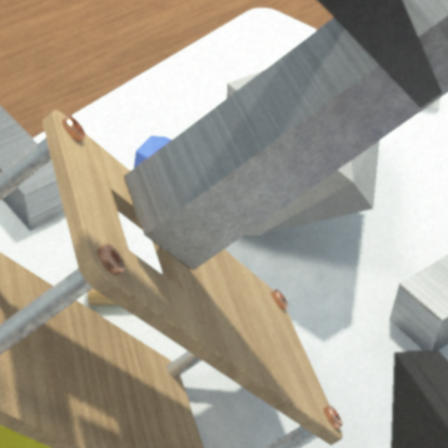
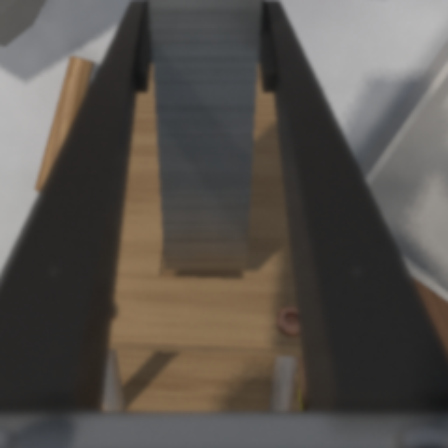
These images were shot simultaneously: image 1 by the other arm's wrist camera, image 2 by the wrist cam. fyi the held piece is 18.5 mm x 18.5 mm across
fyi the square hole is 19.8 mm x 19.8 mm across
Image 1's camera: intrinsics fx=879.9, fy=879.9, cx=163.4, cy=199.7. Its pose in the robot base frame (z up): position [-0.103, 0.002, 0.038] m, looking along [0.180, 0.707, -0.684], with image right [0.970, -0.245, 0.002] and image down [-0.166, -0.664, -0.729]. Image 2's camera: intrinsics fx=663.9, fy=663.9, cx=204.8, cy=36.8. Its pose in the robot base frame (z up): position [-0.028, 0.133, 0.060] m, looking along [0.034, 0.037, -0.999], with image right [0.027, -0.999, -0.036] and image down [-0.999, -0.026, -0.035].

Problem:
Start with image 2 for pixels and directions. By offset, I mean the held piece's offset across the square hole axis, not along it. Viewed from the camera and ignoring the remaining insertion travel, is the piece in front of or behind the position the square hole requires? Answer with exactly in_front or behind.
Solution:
in_front
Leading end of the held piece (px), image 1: [156, 224]
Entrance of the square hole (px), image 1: [146, 238]
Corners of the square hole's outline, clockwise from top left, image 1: [110, 187], [161, 228], [182, 289], [129, 249]
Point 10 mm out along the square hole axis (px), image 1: [181, 213]
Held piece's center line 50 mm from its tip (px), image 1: [344, 88]
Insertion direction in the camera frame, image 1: [-0.78, 0.57, 0.27]
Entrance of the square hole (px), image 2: [203, 242]
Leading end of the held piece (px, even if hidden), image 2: [205, 237]
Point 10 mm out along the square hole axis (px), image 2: [203, 215]
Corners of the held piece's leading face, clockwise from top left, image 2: [170, 209], [240, 209], [243, 269], [167, 269]
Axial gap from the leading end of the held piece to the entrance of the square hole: 4.4 mm
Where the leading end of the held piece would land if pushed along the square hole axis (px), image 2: [205, 249]
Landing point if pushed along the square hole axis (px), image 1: [141, 235]
